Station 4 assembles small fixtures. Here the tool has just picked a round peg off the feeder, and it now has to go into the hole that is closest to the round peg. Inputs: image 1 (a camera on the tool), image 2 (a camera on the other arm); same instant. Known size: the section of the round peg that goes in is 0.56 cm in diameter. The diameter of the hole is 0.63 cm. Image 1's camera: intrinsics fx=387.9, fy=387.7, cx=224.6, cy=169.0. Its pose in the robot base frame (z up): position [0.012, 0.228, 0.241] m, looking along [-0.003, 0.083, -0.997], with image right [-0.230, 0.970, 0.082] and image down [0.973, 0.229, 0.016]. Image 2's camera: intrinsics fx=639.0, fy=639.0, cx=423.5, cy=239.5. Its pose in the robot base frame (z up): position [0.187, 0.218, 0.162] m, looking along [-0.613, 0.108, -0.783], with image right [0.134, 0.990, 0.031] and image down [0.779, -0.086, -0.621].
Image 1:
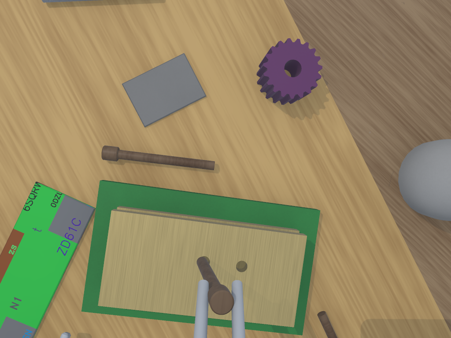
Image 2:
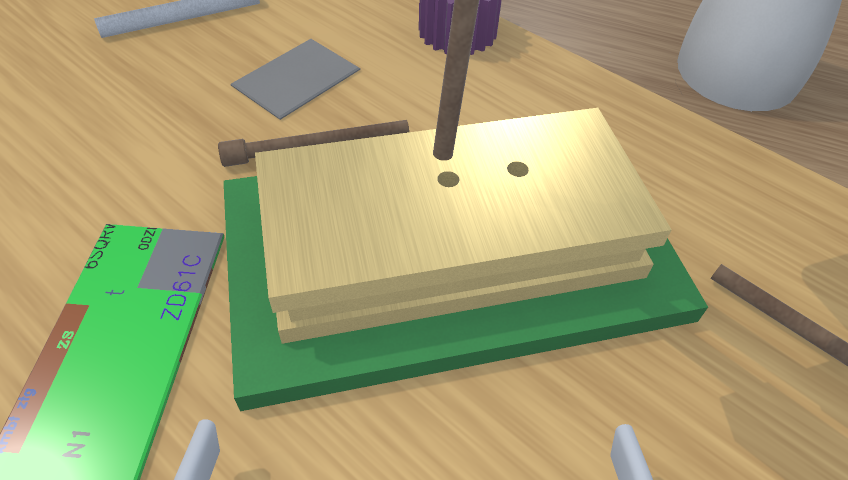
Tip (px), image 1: [201, 262]
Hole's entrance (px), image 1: [204, 261]
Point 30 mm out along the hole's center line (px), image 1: [205, 278]
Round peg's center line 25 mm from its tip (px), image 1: [207, 273]
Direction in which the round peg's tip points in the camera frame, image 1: [-0.17, 0.02, 0.99]
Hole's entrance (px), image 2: [448, 179]
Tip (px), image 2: [442, 154]
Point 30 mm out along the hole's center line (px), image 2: [455, 94]
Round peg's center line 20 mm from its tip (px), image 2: [452, 93]
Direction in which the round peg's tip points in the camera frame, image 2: [-0.10, 0.67, 0.74]
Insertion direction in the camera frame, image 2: [-0.03, 0.62, 0.78]
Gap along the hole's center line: 8.4 mm
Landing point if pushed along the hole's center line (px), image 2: [441, 175]
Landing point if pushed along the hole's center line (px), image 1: [201, 258]
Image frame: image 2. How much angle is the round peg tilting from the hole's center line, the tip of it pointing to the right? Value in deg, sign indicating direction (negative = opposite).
-3.5
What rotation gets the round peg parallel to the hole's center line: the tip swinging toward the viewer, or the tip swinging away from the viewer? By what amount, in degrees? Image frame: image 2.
4.0° away
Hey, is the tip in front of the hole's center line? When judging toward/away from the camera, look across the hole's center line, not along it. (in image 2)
No
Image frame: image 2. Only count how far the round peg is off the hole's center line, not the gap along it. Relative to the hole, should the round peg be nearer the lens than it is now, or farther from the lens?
Nearer
